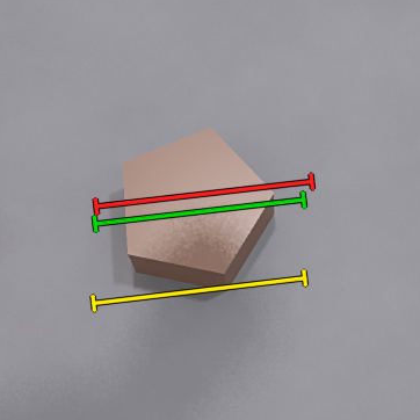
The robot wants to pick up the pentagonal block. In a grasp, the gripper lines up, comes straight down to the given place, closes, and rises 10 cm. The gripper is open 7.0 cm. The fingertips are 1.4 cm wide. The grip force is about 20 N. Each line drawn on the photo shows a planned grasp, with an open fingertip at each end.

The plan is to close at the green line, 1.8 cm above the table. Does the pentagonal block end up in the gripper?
Yes
